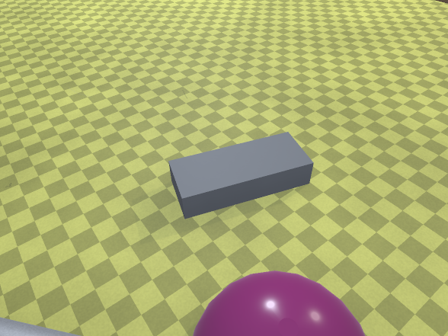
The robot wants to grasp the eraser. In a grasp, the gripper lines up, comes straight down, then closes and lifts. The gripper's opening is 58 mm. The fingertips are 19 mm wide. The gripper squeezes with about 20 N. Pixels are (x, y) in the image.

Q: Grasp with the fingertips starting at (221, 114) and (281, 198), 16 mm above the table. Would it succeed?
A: No.
